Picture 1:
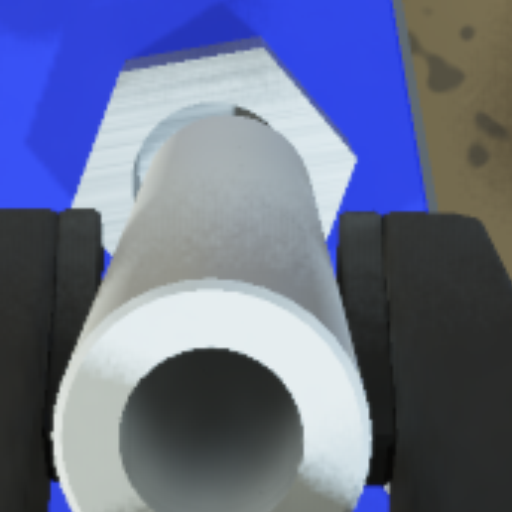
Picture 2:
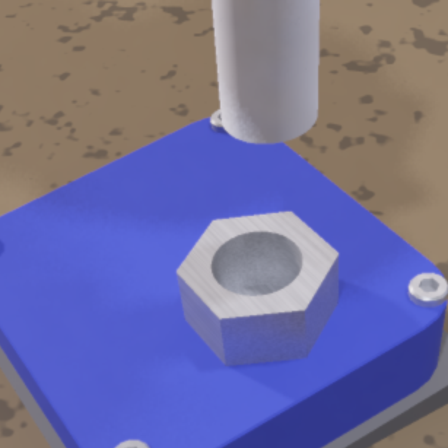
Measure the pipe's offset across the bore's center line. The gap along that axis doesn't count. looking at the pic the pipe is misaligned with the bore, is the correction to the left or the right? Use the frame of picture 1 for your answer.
to the left
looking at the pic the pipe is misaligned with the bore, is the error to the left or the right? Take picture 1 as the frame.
to the right
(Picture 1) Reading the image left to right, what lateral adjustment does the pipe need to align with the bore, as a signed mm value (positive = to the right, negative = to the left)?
-1 mm
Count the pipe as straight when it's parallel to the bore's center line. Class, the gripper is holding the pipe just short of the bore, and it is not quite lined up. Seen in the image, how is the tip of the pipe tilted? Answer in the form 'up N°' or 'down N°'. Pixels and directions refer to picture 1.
down 2°
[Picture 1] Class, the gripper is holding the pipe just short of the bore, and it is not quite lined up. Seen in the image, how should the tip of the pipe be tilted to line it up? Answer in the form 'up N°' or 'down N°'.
up 2°
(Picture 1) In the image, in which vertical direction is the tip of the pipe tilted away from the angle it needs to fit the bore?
Down
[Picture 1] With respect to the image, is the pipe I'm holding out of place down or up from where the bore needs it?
up
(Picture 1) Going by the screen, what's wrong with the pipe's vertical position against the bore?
It's high
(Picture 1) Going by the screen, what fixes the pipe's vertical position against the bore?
Bring it lower
